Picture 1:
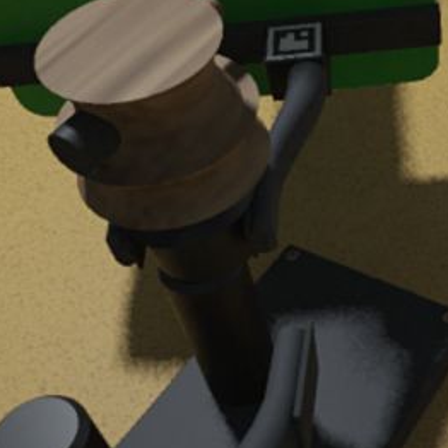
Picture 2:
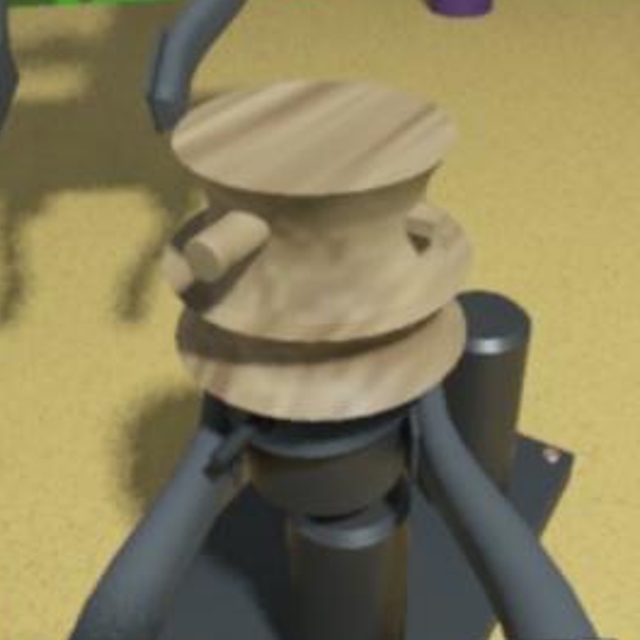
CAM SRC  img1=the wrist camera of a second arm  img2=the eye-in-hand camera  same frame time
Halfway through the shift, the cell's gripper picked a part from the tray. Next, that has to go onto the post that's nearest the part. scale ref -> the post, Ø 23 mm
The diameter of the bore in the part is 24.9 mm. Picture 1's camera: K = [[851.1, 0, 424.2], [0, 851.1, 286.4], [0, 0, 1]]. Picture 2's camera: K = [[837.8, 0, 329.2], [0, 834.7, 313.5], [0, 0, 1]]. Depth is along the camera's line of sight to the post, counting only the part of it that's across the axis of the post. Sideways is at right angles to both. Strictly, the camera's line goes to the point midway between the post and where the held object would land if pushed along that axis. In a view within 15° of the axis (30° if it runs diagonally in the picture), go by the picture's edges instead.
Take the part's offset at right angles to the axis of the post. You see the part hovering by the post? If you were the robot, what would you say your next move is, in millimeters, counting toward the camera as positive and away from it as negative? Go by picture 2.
+1 mm
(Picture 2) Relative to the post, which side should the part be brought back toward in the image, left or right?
Right
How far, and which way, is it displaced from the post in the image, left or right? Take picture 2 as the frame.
4 mm left
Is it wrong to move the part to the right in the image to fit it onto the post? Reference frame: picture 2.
No
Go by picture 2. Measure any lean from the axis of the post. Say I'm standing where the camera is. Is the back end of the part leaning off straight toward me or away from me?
Away
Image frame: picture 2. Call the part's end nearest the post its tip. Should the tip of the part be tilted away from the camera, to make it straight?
Yes
